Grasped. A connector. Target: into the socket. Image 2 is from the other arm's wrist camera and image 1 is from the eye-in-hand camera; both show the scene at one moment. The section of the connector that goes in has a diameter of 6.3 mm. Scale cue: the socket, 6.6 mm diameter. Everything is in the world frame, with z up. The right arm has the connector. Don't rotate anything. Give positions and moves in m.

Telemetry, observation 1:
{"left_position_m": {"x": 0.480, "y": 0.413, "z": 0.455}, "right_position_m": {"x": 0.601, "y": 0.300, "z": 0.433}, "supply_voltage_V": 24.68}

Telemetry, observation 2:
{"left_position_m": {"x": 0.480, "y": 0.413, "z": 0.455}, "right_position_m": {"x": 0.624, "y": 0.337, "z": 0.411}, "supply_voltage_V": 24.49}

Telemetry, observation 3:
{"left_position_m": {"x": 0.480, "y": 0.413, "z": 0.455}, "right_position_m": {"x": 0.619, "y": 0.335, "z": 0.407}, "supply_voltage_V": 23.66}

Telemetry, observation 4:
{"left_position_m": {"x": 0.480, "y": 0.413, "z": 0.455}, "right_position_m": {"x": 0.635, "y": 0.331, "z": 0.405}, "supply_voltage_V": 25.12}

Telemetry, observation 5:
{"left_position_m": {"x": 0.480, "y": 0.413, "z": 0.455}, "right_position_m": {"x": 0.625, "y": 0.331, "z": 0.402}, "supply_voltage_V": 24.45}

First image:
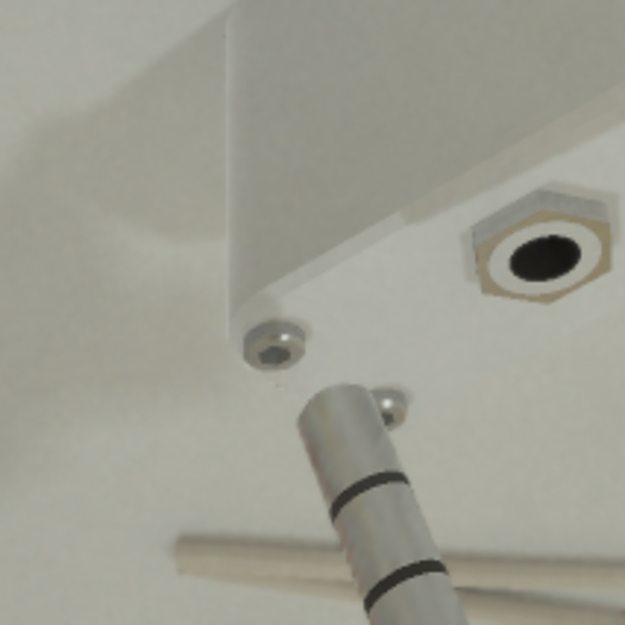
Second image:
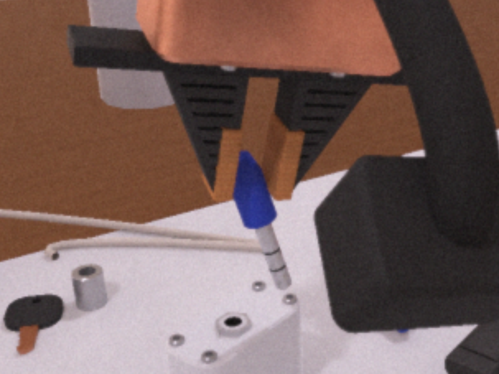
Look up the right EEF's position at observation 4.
{"x": 0.635, "y": 0.331, "z": 0.405}
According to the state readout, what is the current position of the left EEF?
{"x": 0.480, "y": 0.413, "z": 0.455}
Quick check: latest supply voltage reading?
24.45 V
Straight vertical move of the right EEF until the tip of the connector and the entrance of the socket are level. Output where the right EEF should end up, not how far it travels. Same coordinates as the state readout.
{"x": 0.625, "y": 0.331, "z": 0.390}
